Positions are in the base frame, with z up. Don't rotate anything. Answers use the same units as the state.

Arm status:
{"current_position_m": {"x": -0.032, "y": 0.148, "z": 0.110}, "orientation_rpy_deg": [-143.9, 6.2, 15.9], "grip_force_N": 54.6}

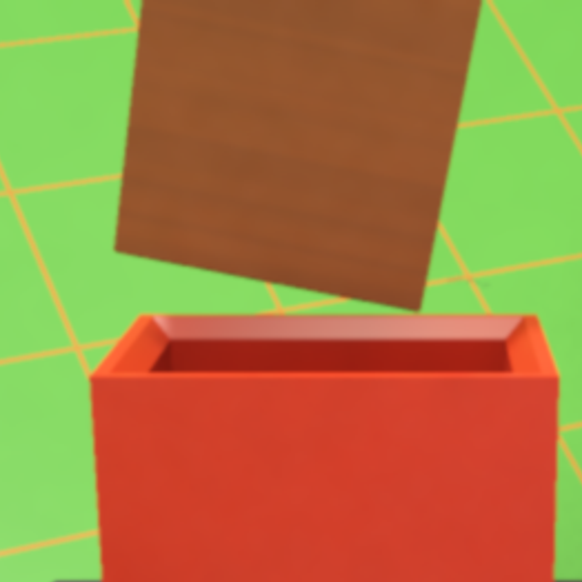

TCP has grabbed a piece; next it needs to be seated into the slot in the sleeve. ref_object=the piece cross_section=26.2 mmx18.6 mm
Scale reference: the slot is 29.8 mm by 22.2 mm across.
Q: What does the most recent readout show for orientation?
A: [-143.9, 6.2, 15.9]
